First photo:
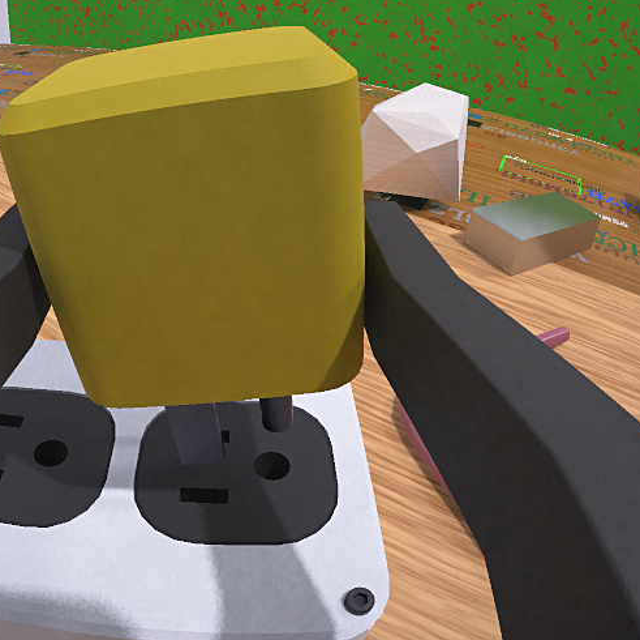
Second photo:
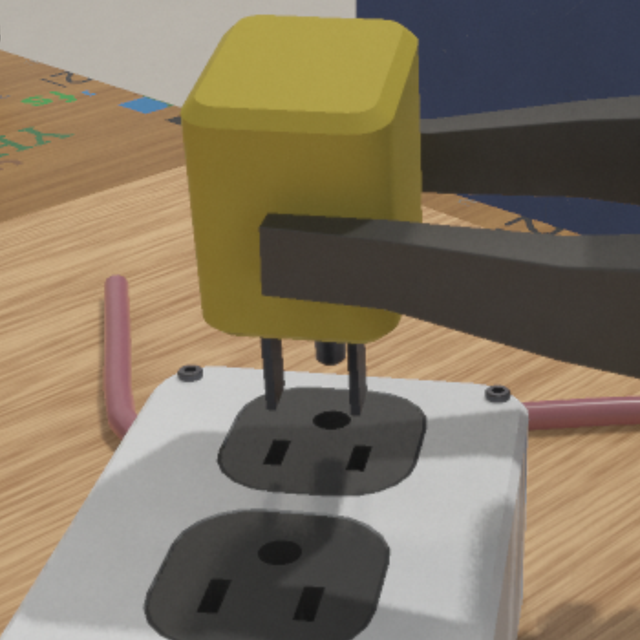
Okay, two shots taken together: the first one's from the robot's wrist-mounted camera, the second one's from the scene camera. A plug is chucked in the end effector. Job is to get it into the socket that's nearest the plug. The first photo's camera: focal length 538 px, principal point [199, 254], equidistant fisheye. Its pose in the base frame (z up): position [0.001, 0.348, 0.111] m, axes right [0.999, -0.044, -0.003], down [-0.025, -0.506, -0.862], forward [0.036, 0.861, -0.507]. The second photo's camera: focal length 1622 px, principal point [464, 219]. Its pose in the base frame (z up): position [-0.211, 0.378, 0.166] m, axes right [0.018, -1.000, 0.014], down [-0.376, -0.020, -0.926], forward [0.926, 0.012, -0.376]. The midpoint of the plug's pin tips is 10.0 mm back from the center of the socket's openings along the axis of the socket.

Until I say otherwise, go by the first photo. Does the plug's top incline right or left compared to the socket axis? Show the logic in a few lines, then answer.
Tip at [239, 426]
50 mm back along its center line: [180, 93]
If it were straight, that would be at [257, 89]
The difference has a component of 76.3 px left
At about 9.64 px/mm, that's 76.3 / 9.64 = 7.9 mm
Its top leans asin(7.9 / 50) = 9° that way, so its tip points right
Answer: Left
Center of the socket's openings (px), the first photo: [236, 465]
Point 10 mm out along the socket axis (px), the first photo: [239, 426]
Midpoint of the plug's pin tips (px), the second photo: [323, 381]
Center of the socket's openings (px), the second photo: [324, 438]
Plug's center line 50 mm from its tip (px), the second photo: [304, 88]
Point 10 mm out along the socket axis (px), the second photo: [323, 381]
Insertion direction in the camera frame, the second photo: [-0.01, 0.93, 0.38]
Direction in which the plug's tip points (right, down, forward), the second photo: [0.01, 0.86, 0.52]
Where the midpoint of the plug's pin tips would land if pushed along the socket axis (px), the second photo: [325, 438]
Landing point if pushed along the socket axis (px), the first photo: [236, 465]
